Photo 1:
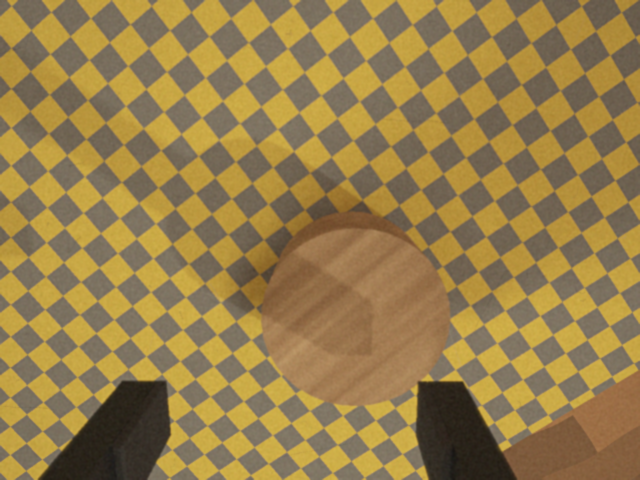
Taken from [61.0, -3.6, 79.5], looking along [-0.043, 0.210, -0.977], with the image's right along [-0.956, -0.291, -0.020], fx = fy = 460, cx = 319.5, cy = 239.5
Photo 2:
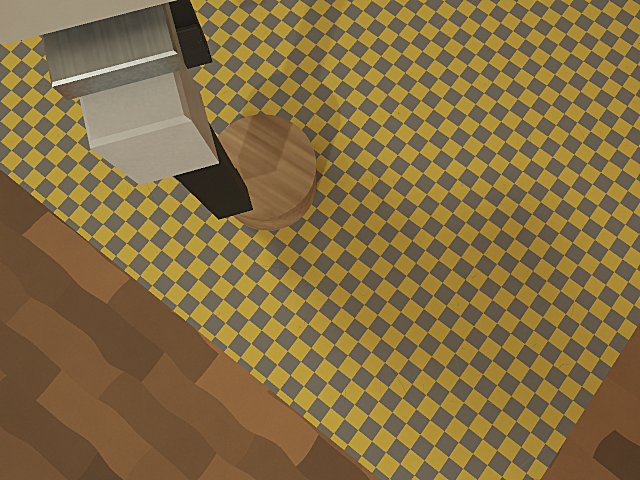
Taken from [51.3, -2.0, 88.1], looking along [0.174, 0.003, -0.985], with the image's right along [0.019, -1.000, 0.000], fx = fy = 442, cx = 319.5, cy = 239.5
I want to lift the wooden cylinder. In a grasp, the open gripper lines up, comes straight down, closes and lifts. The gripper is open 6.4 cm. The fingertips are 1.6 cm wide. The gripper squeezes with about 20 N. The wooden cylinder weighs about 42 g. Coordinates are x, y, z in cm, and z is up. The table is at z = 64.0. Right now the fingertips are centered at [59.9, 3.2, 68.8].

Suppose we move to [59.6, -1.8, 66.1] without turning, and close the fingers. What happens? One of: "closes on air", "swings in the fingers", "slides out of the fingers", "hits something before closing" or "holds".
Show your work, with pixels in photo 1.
Open fingertips: [249, 215] and [466, 214]
Their height above the table: 2.1 cm
Way in: clear.
The fingers overlap it by 0.9 cm from their tips.
They meet a corner or a slope.
That's too steep for friction to hold.
Answer: slides out of the fingers

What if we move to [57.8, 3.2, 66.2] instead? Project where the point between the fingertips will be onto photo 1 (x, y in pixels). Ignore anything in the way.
[362, 378]

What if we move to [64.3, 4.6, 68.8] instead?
[116, 407]
